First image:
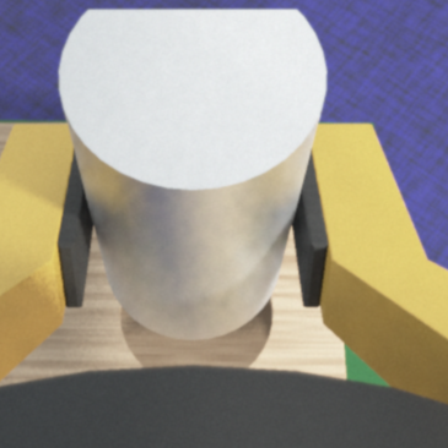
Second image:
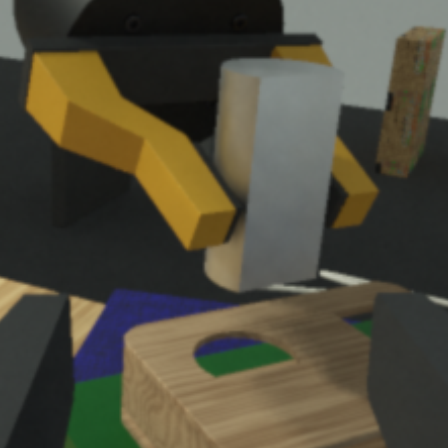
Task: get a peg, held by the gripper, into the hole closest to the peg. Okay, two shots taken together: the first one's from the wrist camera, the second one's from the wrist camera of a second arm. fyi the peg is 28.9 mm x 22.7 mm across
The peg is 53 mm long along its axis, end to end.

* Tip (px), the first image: (192, 253)
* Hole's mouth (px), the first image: (196, 309)
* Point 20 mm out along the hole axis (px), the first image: (196, 272)
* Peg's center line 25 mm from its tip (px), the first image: (192, 185)
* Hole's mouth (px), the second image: (246, 356)
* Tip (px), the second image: (260, 272)
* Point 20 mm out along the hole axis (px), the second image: (253, 291)
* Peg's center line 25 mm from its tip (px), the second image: (270, 181)
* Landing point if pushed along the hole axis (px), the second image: (250, 357)
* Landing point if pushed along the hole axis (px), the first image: (192, 304)

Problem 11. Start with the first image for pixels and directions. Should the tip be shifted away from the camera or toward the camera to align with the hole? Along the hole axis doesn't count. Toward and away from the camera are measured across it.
Toward

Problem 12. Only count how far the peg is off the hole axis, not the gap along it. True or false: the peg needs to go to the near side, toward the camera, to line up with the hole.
True

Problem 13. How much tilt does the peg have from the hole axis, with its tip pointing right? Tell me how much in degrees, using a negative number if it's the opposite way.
0

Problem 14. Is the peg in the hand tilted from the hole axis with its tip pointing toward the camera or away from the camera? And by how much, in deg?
0 degrees

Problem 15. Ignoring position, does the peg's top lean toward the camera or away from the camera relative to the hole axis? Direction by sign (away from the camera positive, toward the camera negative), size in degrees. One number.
0

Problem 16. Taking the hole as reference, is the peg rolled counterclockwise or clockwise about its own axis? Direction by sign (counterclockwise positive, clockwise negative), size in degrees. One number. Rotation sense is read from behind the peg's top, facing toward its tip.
1

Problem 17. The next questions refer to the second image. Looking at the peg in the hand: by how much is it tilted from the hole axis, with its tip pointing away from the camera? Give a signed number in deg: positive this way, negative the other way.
0
